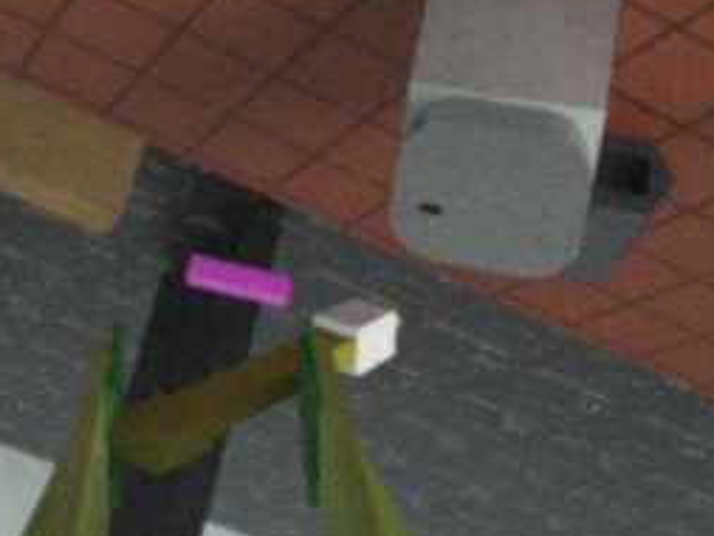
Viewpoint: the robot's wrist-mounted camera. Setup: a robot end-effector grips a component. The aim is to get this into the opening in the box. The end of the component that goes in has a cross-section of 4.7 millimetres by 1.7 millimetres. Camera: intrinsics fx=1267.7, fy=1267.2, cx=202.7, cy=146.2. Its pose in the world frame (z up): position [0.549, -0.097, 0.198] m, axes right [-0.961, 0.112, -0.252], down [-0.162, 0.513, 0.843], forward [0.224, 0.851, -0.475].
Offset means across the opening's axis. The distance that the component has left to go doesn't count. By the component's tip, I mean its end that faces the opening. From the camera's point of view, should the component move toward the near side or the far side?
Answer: Toward the far side.
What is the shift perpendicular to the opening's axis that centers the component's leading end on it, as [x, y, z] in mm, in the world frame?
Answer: [-0.5, 1.1, 1.0]
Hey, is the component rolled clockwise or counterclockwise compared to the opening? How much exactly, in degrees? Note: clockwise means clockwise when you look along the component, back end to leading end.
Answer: Unclear from this view: somewhere between 13° clockwise and 18° counterclockwise. I'd look again from closer, or from another side.
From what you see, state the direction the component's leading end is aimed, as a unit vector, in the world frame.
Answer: [-0.46, 0.58, -0.67]
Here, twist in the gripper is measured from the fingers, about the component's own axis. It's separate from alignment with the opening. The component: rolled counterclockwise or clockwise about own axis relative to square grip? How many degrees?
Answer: Can't tell exactly from this view: probably between 19° clockwise and 12° counterclockwise. I'd look again from closer, or from another side.
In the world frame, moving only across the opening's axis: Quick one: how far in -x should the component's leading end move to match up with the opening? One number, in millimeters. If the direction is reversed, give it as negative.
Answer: +1
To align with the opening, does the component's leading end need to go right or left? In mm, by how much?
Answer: 1 mm right
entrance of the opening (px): (428, 208)
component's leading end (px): (391, 316)
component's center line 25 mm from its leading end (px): (298, 363)
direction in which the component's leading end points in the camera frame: [0.68, -0.19, 0.71]
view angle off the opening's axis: 20°
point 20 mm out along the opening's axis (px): (418, 242)
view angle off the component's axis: 40°
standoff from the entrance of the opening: 60 mm
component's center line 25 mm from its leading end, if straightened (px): (370, 385)
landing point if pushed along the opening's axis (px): (427, 202)
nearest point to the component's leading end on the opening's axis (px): (393, 325)
